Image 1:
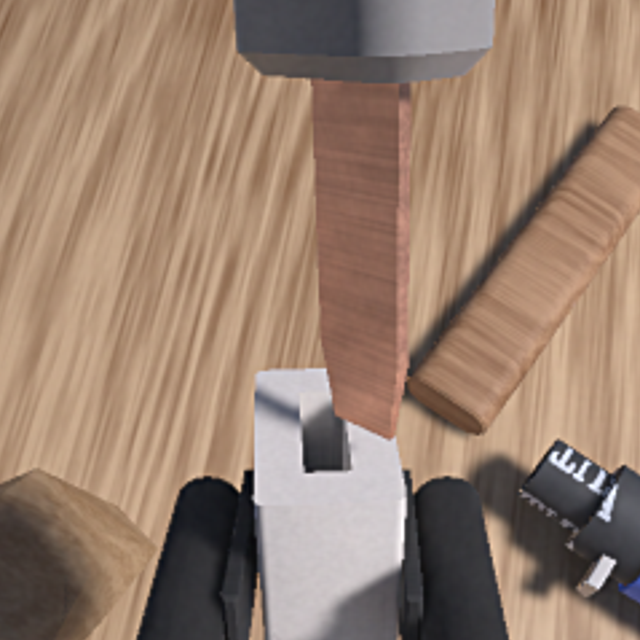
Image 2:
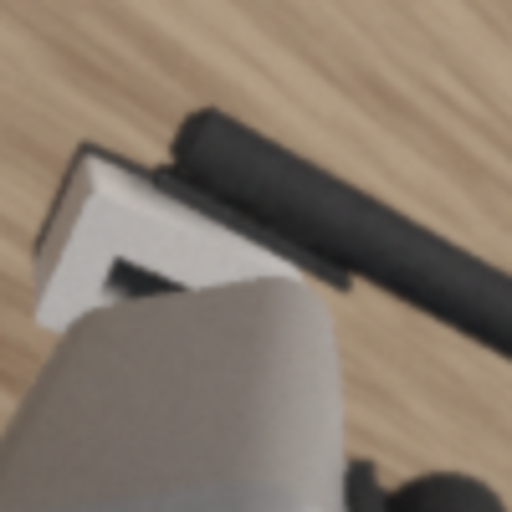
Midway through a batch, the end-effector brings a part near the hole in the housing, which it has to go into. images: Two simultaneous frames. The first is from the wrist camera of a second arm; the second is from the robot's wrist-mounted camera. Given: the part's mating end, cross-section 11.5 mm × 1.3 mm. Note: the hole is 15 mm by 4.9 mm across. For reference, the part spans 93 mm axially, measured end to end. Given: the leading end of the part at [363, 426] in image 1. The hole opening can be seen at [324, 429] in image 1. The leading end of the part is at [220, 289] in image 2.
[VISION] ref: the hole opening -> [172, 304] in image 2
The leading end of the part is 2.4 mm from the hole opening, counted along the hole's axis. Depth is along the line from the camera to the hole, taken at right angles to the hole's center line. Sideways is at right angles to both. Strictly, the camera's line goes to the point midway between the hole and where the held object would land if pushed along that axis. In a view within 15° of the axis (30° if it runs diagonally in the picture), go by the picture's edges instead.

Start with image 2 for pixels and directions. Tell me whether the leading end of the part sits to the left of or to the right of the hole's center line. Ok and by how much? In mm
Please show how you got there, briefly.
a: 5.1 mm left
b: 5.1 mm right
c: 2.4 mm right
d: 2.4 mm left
Tip at [220, 289], hole at [172, 304]
Gap along the axis ≈ 2.4 mm
Pushed straight in, it lands at [217, 283]
Its miss has a component of 49.8 px right
Scale that way ≈ 9.78 px/mm
Offset = 49.8 / 9.78 = 5.1 mm
Answer: b
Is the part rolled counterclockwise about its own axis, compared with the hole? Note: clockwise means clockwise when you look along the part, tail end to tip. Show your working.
Across its tip, its midline runs from [179, 296] to [261, 281]
Matched to the hole, that would run from [182, 271] to [257, 307]
So it's rolled about 36° counterclockwise
Answer: yes
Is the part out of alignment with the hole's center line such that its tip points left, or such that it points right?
right
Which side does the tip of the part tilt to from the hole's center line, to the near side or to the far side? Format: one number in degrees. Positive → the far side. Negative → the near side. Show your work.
Tip at [220, 289]
50 mm back along its center line: [184, 419]
If it were straight, that would be at [291, 457]
The difference has a component of 69.4 px to the near side
At about 12.49 px/mm, that's 69.4 / 12.49 = 5.6 mm
Its tail end leans asin(5.6 / 50) = 6° that way, so its tip points to the far side
Answer: 6
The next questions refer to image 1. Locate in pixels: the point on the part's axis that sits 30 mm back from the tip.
[359, 109]
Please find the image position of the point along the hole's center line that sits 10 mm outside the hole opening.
[323, 346]
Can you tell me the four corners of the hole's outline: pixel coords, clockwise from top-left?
[299, 392], [342, 390], [352, 471], [303, 473]
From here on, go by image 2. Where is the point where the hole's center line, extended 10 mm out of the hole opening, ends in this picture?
[181, 331]
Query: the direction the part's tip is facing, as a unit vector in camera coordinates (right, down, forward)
[0.12, -0.31, 0.94]
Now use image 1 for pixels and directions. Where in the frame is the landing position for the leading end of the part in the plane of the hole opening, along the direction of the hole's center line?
[363, 445]
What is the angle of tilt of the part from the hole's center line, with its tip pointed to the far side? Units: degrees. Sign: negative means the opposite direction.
-10
